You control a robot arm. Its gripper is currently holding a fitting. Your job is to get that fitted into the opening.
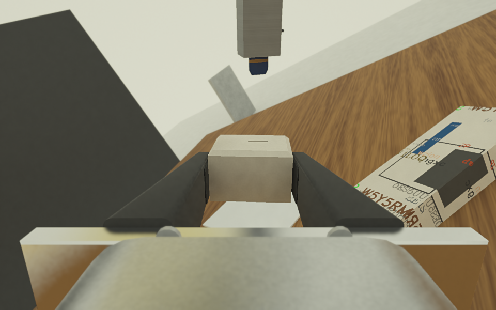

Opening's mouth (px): [257, 141]
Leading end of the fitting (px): [258, 74]
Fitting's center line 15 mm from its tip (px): [258, 34]
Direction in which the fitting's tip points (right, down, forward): [0.01, 0.89, 0.46]
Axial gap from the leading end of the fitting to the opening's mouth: 27.3 mm
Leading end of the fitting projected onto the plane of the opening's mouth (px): [257, 140]
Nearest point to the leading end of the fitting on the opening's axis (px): [258, 75]
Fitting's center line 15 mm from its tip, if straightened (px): [258, 34]

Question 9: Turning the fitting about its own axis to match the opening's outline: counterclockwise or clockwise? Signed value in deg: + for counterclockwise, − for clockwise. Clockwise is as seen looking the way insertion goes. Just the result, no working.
-20

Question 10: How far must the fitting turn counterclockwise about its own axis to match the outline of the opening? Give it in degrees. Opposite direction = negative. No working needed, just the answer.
-20

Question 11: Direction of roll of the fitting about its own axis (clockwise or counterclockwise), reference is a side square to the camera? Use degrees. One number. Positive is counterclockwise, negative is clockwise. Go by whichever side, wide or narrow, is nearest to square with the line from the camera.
+18
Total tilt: 8°
